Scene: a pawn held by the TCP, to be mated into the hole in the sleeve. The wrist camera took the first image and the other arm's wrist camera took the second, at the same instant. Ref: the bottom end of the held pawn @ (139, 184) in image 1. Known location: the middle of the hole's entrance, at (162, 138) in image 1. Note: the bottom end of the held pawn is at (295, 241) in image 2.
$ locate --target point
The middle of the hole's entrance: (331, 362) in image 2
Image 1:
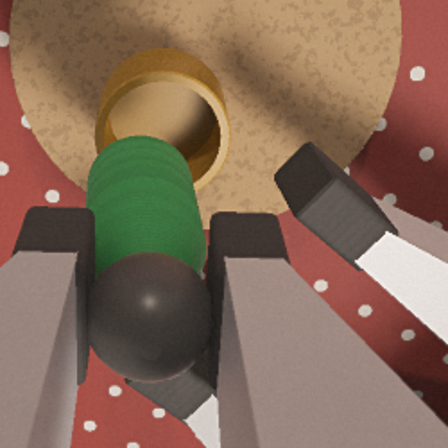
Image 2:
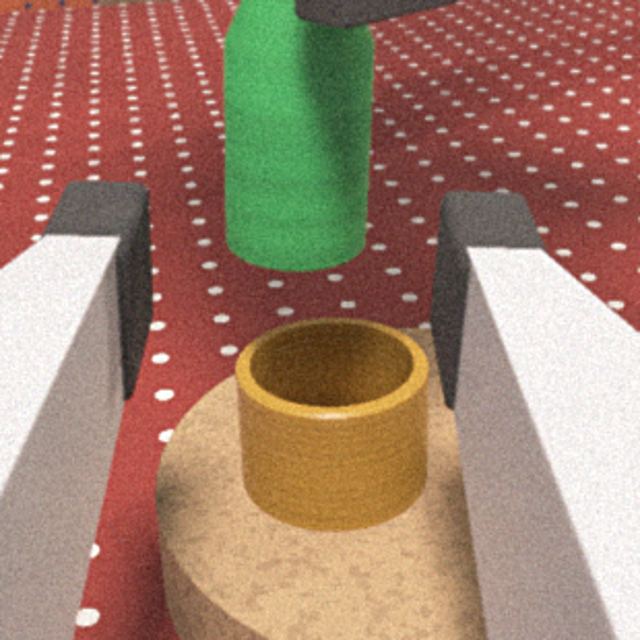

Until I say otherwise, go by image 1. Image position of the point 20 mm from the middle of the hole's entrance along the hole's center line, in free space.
(162, 176)
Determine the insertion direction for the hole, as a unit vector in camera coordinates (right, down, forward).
[0.02, -0.43, 0.90]
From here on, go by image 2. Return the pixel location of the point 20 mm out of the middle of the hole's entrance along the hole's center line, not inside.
(327, 232)
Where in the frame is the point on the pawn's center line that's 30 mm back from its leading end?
(299, 25)
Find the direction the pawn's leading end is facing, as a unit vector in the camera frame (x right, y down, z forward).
[-0.01, 0.92, 0.40]
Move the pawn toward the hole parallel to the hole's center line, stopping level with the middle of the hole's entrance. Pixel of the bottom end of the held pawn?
(300, 357)
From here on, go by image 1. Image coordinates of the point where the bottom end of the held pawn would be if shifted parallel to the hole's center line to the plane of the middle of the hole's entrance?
(142, 149)
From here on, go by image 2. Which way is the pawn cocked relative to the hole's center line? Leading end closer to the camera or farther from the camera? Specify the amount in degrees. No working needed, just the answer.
Farther, 1°
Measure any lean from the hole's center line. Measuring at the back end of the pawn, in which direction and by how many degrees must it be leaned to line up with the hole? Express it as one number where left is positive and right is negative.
+3°
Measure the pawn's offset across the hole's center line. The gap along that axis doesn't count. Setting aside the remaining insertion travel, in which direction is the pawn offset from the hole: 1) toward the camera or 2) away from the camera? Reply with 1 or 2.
2
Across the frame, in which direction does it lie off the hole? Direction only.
left
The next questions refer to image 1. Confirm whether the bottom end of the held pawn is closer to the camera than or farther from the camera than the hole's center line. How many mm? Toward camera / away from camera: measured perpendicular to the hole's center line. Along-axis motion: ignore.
Farther, 2 mm
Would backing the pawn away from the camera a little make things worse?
Yes
